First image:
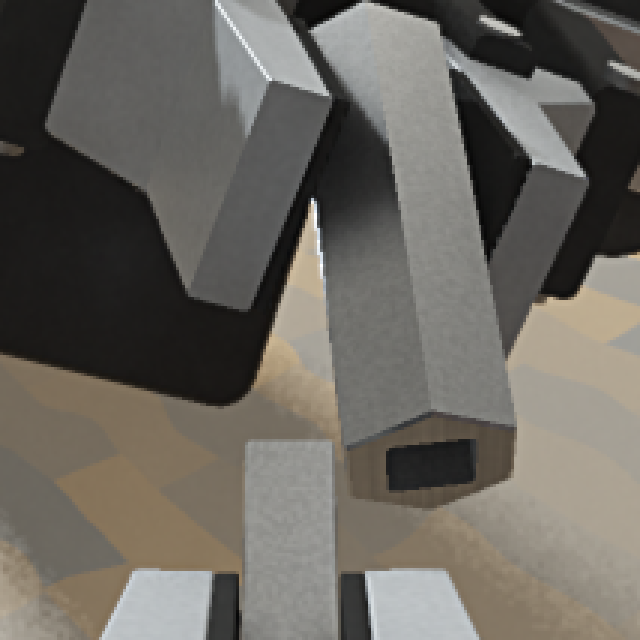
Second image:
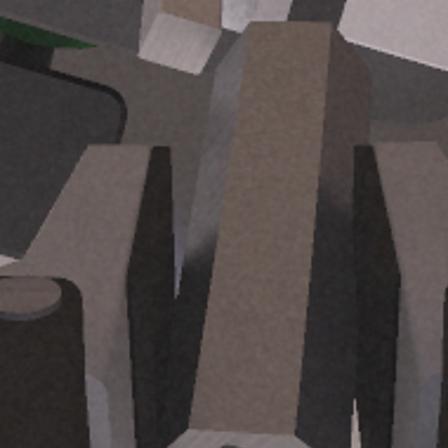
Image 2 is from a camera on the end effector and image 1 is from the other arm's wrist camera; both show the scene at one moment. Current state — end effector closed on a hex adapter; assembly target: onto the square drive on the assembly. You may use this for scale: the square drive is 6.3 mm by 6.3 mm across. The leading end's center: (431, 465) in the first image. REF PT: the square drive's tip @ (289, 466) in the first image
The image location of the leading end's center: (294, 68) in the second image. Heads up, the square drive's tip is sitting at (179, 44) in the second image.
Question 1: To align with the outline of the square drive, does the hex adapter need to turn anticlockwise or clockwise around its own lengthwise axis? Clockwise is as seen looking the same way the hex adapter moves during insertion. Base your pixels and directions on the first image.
Anticlockwise
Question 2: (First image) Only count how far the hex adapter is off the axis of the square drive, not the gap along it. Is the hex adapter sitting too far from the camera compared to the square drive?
Yes
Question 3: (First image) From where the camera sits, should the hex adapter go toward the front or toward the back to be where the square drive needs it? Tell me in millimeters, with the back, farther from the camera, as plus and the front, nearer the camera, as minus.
-3.3 mm
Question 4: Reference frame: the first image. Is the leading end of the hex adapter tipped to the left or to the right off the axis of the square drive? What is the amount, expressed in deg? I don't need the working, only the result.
Right, 4°
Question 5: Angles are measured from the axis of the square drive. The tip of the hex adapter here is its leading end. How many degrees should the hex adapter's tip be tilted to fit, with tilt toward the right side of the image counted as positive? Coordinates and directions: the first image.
-4°
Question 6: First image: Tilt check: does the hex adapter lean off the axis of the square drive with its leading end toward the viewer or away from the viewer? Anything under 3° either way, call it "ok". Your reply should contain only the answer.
Away
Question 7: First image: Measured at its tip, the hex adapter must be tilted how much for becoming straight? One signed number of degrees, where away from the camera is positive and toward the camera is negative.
-4°
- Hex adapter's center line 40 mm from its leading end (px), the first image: (370, 74)
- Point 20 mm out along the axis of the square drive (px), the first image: (289, 256)
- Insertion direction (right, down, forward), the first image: [-0.01, 0.75, -0.66]
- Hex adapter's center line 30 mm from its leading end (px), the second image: (263, 339)
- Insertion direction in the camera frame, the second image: [0.02, -0.59, 0.80]
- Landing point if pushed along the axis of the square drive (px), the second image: (293, 55)
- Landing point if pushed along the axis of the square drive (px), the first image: (432, 486)
